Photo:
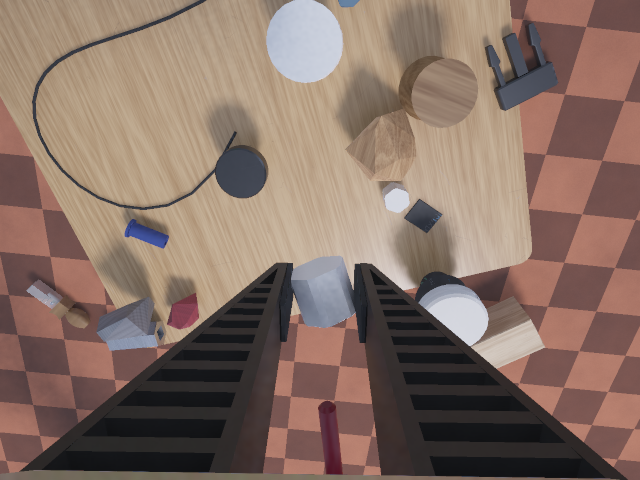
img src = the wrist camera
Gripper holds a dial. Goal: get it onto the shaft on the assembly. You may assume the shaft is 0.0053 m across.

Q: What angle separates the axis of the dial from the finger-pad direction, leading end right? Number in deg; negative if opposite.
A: 18

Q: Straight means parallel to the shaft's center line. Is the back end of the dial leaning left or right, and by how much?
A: Left, 12°

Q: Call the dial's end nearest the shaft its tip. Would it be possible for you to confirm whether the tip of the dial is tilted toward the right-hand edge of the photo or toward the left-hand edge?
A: It is tilted toward the right-hand edge.

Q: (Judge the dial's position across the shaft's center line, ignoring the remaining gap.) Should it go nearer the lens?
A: Yes

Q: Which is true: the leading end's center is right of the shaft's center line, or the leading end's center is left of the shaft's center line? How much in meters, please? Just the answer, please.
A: right, 0.0044 m
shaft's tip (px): [326, 404]
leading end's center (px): [331, 313]
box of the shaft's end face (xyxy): [321, 400, 331, 408]
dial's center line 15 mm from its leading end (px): [317, 272]
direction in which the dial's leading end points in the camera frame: [0.31, 0.92, 0.25]
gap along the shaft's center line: 0.0167 m
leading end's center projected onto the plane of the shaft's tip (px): [335, 356]
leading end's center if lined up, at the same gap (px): [321, 354]
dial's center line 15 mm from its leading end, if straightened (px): [327, 271]
